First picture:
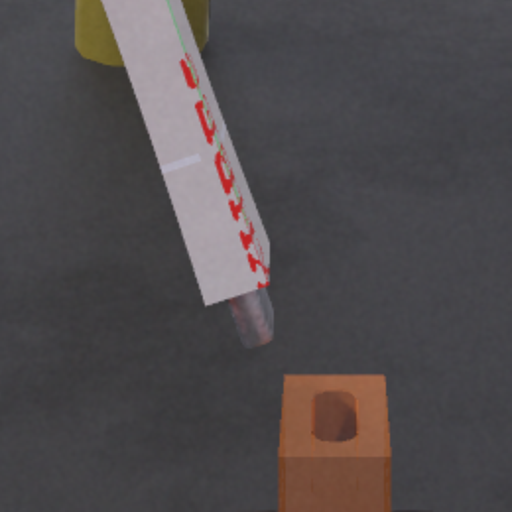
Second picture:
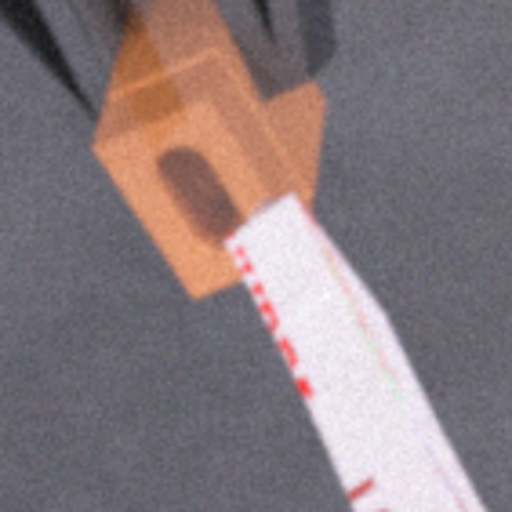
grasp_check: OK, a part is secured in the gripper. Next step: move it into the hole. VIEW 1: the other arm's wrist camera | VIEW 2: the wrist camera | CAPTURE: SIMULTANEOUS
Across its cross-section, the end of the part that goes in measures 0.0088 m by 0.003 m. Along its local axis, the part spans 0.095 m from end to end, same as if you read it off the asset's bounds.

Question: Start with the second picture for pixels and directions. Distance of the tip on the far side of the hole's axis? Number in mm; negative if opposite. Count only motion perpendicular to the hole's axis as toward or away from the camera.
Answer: -2.6
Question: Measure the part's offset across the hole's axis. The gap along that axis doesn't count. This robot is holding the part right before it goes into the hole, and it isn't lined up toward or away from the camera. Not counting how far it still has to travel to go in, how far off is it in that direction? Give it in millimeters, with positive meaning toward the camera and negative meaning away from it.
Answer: +2.6 mm
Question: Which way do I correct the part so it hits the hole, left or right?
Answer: left
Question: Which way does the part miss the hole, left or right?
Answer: right
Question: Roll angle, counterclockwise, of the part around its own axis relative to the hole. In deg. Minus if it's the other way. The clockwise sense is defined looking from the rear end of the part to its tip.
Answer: 3.0
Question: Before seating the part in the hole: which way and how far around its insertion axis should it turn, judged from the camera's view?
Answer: clockwise 3.0°
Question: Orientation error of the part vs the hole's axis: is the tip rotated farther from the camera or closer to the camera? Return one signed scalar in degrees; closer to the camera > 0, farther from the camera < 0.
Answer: -7.5
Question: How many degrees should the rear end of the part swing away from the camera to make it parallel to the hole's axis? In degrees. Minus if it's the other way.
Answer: 7.5
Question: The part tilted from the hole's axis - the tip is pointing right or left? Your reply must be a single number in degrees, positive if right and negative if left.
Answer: -17.2
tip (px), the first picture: [259, 330]
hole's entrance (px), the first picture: [334, 413]
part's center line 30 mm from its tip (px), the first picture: [153, 27]
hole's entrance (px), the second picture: [201, 200]
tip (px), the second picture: [286, 240]
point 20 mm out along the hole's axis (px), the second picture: [170, 356]
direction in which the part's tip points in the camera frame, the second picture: [-0.38, -0.37, 0.85]
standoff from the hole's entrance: 7.4 mm
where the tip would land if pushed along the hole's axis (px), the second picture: [294, 186]
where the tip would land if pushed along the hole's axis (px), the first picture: [260, 403]
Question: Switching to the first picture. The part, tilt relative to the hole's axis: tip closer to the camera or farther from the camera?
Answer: closer
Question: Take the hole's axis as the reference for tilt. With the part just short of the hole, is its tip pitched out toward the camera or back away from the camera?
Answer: Out toward the camera
